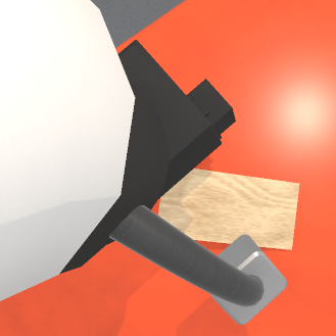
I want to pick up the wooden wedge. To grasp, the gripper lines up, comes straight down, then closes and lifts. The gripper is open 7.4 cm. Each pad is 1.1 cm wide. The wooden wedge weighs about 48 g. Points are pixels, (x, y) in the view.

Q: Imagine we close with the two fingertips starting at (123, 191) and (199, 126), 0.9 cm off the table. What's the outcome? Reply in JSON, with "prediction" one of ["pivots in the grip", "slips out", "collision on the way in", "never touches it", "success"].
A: {"prediction": "never touches it"}
